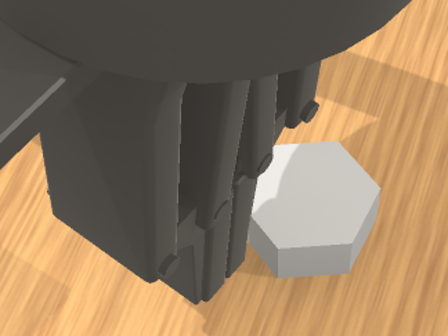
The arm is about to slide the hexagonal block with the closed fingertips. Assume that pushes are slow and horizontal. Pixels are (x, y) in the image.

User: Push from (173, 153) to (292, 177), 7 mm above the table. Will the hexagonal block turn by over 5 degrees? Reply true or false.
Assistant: true
